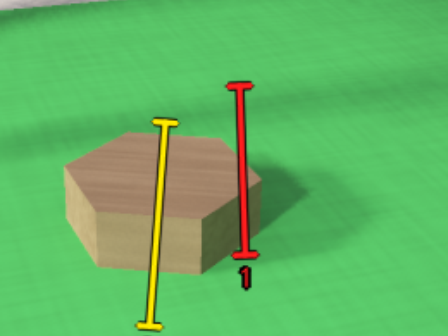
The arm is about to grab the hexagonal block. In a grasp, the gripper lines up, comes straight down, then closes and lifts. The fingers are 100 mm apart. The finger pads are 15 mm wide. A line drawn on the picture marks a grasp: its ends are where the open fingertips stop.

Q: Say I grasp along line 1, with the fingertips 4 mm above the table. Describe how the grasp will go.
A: A finger catches its edge, and pushes it aside.
